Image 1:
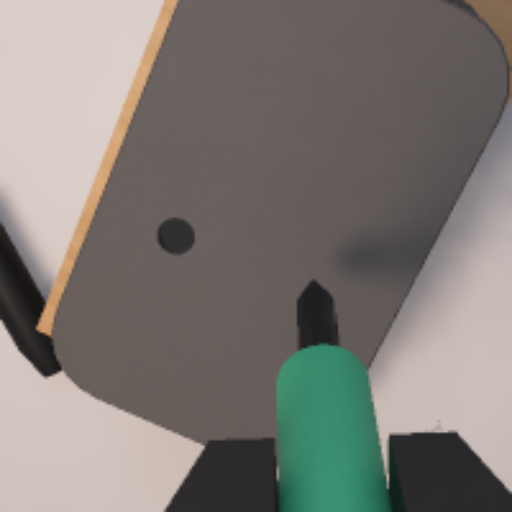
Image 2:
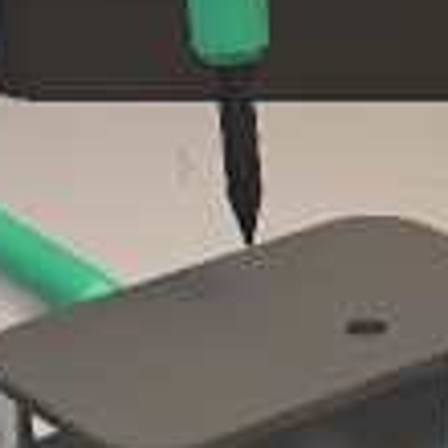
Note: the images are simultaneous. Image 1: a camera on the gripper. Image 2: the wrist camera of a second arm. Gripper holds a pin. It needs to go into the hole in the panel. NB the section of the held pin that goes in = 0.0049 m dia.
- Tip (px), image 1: [313, 282]
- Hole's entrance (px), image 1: [175, 236]
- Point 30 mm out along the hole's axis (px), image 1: [134, 315]
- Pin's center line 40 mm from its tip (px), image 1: [328, 441]
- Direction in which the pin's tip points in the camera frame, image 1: [0.04, -0.38, 0.92]
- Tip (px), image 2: [249, 246]
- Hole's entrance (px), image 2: [366, 327]
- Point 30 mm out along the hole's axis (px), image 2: [359, 115]
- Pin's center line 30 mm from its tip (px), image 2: [230, 33]
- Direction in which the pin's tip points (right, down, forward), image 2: [0.09, 0.94, 0.31]
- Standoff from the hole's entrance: 0.69 cm
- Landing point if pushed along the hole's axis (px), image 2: [251, 292]
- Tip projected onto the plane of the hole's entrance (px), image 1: [315, 265]
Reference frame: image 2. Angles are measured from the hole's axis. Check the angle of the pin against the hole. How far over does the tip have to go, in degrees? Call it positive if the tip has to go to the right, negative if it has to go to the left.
-2°
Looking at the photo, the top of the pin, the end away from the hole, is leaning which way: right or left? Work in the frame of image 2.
left
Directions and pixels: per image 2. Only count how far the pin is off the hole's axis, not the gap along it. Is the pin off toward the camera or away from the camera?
away from the camera
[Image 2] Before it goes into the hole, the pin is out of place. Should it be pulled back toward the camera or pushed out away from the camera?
Pulled back
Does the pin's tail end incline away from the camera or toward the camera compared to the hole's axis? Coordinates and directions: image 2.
Away
